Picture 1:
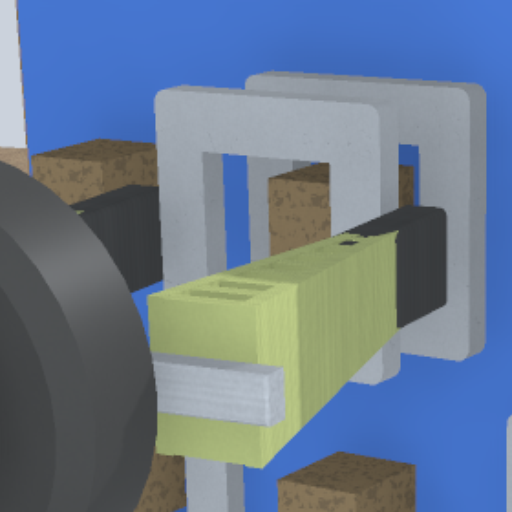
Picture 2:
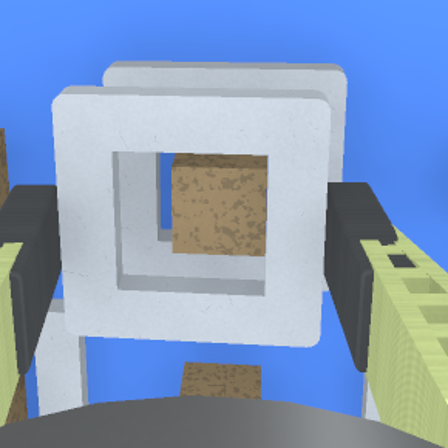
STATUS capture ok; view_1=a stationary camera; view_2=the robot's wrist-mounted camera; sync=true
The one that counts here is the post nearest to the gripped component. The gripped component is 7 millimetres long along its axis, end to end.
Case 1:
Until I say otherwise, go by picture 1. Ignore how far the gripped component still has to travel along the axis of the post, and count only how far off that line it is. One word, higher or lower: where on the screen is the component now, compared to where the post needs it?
higher

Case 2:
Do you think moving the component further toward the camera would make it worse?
No
